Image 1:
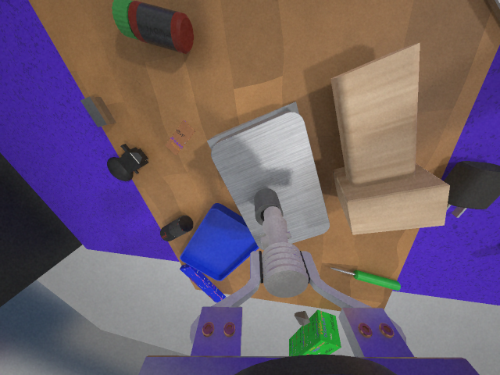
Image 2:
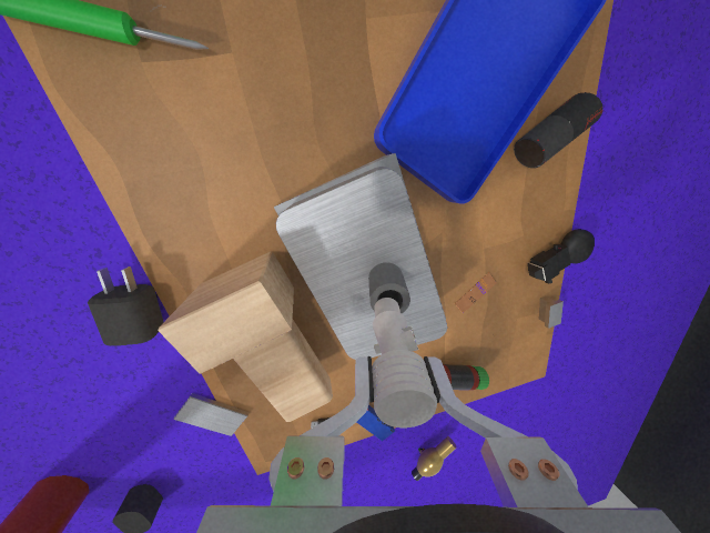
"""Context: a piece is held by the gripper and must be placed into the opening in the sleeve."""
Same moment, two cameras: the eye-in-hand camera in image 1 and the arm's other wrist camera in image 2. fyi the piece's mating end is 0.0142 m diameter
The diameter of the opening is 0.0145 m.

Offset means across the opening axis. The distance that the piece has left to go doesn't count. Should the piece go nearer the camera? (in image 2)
Yes
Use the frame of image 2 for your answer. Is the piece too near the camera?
No
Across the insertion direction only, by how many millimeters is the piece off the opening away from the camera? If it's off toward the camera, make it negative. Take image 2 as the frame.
+2.9 mm
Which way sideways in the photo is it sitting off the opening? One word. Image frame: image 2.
left
